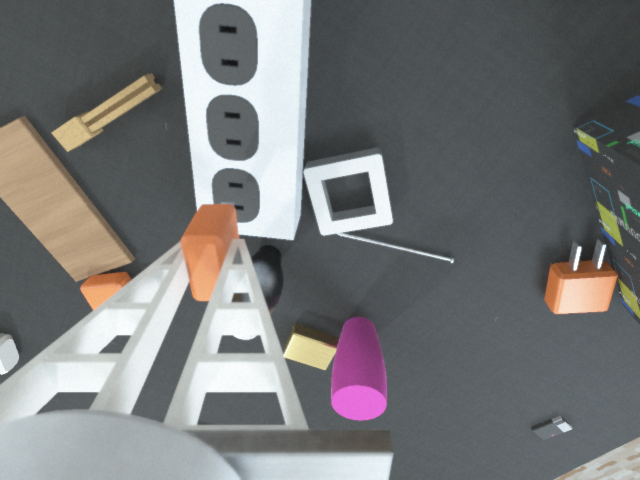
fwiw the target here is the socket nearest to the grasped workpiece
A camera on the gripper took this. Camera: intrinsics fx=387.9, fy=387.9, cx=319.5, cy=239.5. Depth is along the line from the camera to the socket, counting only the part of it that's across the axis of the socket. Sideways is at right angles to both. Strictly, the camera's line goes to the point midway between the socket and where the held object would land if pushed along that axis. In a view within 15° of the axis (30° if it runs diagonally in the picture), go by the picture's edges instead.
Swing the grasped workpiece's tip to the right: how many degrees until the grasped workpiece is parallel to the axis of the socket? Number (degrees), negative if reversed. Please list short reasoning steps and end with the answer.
Tip at (229, 214)
30 mm back along its center line: (215, 248)
If it were straight, that would be at (209, 247)
The difference has a component of 5.6 px to the right
At about 2.4 px/mm, that's 5.6 / 2.4 = 2.3 mm
Its back end leans asin(2.3 / 30) = 4° that way, so its tip points to the left
=> 4

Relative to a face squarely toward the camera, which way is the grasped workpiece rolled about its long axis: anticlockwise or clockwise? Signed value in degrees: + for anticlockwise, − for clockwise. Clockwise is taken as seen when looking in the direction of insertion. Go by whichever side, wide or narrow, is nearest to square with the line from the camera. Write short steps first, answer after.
Across its tip, its midline runs from (223, 214) to (236, 214)
Square to the camera, that would run from (223, 212) to (235, 217)
So it's rolled about 26° anticlockwise
=> 26

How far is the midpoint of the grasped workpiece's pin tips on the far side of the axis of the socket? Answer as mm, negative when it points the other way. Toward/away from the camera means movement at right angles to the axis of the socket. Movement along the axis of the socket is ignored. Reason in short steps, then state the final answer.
Tip at (229, 214), socket at (236, 196)
Gap along the axis ≈ 13.4 mm
Pushed straight in, it lands at (237, 203)
Its miss has a component of 4.8 px further from the camera
Scale that way ≈ 1.65 px/mm
Offset = 4.8 / 1.65 = 2.9 mm
=> 2.9

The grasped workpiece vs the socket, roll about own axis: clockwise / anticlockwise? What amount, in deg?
anticlockwise, 4°

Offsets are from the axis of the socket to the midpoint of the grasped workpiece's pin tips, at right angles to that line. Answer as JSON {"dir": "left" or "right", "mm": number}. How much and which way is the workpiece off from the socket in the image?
{"dir": "right", "mm": 2.1}

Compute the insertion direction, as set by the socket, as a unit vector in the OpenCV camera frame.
[0.09, -0.52, 0.85]

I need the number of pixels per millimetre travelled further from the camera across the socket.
1.7

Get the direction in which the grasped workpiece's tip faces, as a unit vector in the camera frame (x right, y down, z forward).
[0.00, -0.53, 0.85]

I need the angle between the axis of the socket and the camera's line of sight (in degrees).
30°

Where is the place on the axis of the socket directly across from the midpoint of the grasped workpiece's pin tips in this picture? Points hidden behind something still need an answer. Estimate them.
(228, 208)
